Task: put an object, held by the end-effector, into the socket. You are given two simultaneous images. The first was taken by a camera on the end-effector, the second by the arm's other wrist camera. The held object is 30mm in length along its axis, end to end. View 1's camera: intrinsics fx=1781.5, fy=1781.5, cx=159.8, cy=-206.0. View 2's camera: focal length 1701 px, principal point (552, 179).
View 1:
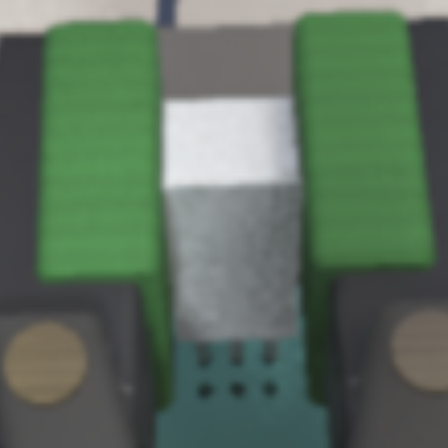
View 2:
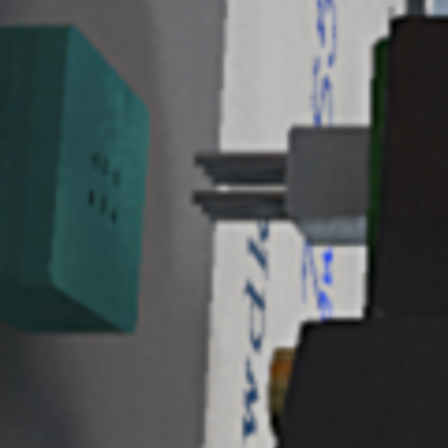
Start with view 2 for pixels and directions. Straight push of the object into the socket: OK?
Yes. It's lined up and straight, so guide it straight in.
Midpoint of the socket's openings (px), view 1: (237, 373)
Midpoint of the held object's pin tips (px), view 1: (236, 338)
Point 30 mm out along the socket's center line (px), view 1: (230, 185)
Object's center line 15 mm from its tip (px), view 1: (233, 245)
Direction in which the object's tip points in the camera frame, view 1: [0.04, 0.66, 0.75]
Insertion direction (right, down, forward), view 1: [0.05, 0.66, 0.75]
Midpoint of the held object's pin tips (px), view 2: (203, 188)
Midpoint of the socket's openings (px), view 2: (105, 188)
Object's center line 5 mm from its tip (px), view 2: (278, 187)
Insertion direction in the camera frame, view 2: [-1.00, 0.01, 0.03]
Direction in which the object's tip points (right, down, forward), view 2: [-1.00, 0.01, 0.03]
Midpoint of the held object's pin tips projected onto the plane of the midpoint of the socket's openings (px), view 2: (105, 188)
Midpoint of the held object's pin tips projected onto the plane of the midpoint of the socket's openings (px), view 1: (237, 373)
